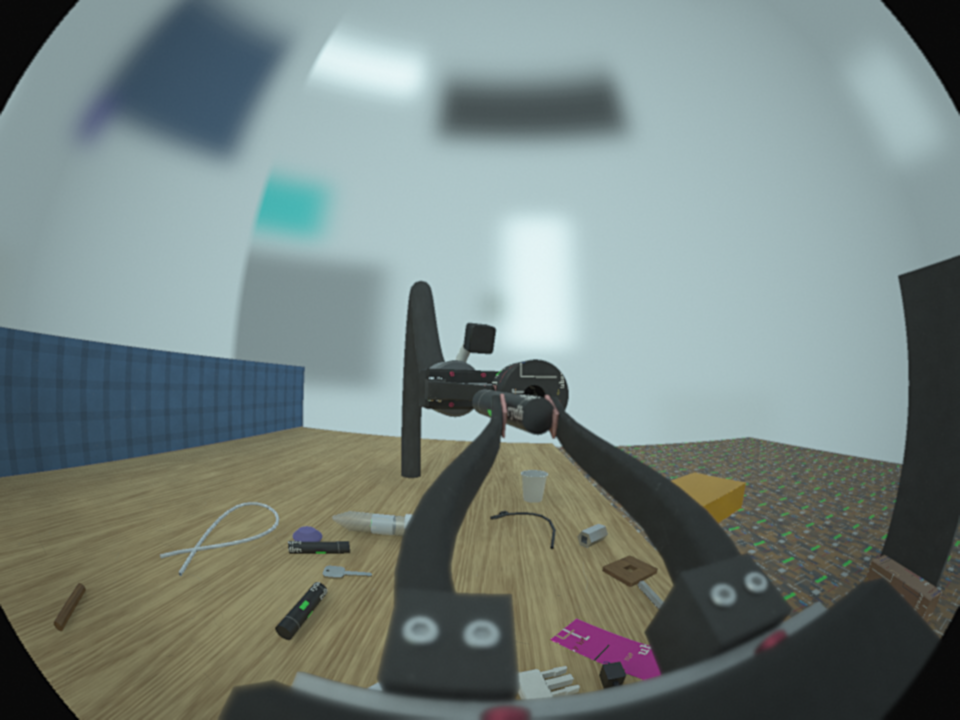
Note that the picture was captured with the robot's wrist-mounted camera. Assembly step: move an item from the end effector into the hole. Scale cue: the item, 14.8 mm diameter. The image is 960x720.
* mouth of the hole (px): (534, 397)
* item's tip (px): (484, 402)
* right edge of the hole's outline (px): (545, 397)
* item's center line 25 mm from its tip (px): (499, 406)
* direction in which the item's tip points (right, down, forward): [-0.29, 0.04, 0.96]
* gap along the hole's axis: 4.1 mm
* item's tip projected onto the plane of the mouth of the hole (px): (483, 401)
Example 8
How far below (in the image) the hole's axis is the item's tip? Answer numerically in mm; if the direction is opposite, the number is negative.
2.3
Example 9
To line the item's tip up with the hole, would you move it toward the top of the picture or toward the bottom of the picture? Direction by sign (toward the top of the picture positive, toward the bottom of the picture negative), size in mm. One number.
2.3
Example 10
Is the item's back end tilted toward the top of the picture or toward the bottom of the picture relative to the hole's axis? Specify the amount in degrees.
1° down
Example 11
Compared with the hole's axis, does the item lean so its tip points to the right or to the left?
left
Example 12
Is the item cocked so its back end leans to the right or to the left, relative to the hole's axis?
right
